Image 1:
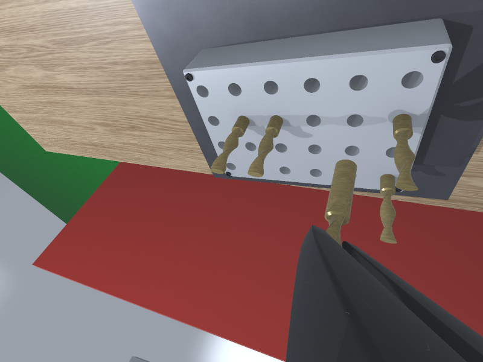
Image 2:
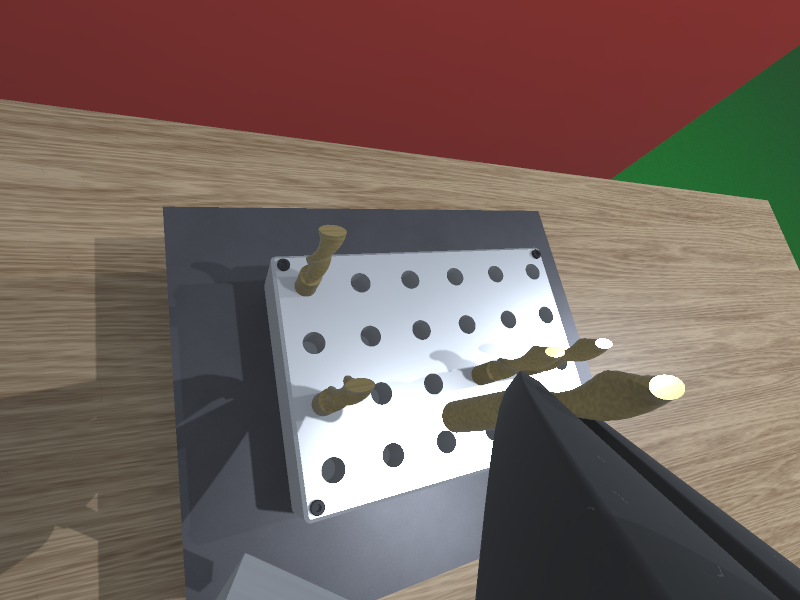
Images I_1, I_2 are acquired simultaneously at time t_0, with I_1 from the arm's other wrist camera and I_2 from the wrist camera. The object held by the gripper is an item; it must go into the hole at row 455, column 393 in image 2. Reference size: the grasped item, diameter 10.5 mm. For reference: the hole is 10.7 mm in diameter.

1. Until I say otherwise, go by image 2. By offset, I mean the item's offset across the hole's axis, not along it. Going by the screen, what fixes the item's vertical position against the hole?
Bring it lower
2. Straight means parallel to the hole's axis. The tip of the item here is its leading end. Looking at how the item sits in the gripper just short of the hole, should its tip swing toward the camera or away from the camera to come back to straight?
Its tip should swing 2° away from the camera.
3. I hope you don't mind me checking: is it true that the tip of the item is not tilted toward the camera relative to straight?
No
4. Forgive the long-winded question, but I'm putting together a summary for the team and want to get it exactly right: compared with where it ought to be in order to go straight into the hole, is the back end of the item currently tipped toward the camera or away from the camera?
Away
